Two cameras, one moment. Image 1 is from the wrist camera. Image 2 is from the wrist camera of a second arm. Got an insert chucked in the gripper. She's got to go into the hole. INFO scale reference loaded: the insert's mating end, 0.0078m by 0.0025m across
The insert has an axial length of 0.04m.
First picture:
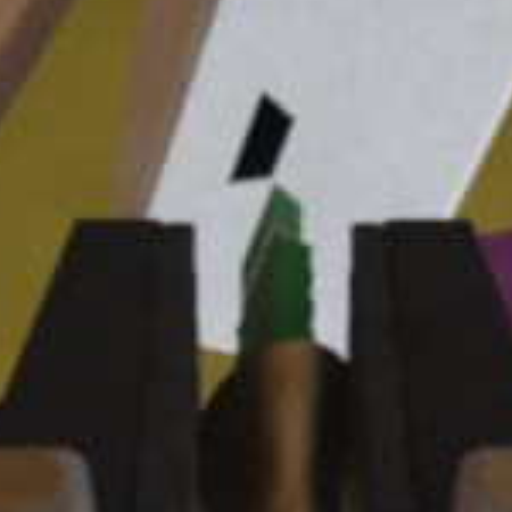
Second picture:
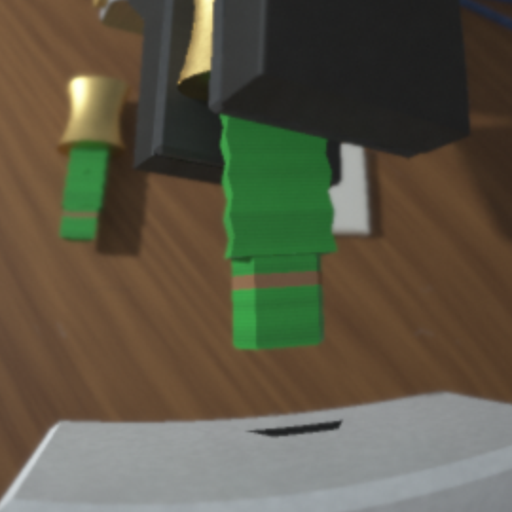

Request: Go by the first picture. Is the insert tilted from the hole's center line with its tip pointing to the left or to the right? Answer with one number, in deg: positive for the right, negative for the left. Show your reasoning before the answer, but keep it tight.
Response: Tip at (273, 225)
20 mm back along its center line: (273, 412)
If it were straight, that would be at (273, 412)
The difference has a component of 0.4 px to the left
At about 15.72 px/mm, that's 0.4 / 15.72 = 0.0 mm
Its tail end leans asin(0.0 / 20) = 0° that way
=> 0
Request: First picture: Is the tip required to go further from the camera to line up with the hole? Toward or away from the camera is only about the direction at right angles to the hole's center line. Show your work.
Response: The first picture: tip at (273, 225), hole at (263, 143)
The second picture: tip at (284, 346), hole at (300, 429)
Let g be the gap along the axis, d the offset away from the first picture's camera, and s the offset to the right in the first picture
s ≈ 0.7 mm
In the first picture it looks 5.9 mm out along the axis: 0.55 g + 0.84 d = 5.9
In the second picture it looks 6.9 mm out along the axis: 0.97 g - 0.14 d - 0.19 s = 6.9
Solving: g = 7.6 mm, d = 2.1 mm
=> No
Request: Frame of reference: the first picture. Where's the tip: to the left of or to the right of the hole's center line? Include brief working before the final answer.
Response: Tip at (273, 225), hole at (263, 143)
Gap along the axis ≈ 7.5 mm
Pushed straight in, it lands at (273, 167)
Its miss has a component of 9.9 px to the right
Scale that way ≈ 13.17 px/mm
Offset = 9.9 / 13.17 = 0.8 mm
=> Right
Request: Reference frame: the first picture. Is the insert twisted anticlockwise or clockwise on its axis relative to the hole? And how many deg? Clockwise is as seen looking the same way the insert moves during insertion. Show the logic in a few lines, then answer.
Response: Across its tip, its midline runs from (257, 221) to (289, 229)
Matched to the hole, that would run from (257, 221) to (289, 229)
So it's rolled about 0°
=> 0°
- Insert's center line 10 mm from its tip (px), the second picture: (279, 224)
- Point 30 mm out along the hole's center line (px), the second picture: (283, 89)
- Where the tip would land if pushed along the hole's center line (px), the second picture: (284, 435)
